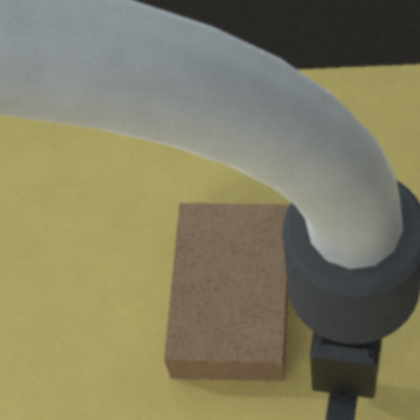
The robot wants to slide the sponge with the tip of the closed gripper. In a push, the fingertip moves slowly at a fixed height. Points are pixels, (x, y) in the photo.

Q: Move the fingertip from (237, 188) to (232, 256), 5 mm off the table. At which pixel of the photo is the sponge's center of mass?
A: (231, 290)

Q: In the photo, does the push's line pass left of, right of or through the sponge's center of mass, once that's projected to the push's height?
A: Through it

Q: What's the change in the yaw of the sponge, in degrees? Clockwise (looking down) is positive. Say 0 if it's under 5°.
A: 0
